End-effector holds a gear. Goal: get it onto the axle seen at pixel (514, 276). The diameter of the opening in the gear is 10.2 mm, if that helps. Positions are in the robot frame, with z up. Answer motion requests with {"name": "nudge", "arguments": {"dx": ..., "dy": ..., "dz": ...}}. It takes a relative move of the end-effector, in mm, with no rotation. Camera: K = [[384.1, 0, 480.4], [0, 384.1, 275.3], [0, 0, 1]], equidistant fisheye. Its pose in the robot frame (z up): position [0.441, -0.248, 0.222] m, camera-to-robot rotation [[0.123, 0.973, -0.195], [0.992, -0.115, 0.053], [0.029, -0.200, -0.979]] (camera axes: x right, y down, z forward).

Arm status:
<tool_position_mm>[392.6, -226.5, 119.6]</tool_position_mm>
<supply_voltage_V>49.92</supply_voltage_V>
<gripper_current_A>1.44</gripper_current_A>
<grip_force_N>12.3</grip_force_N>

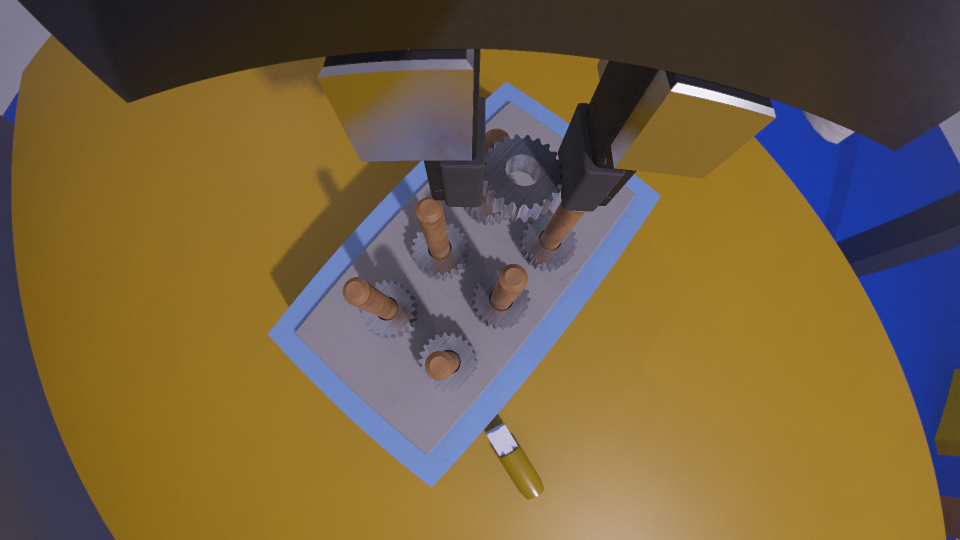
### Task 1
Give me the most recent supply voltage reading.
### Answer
49.92 V
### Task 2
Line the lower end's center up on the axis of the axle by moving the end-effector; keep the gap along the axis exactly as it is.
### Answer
{"name": "nudge", "arguments": {"dx": 28.0, "dy": -5.4, "dz": 0.0}}
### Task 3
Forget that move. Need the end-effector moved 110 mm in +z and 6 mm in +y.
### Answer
{"name": "nudge", "arguments": {"dx": 0.0, "dy": 6.0, "dz": 110.0}}
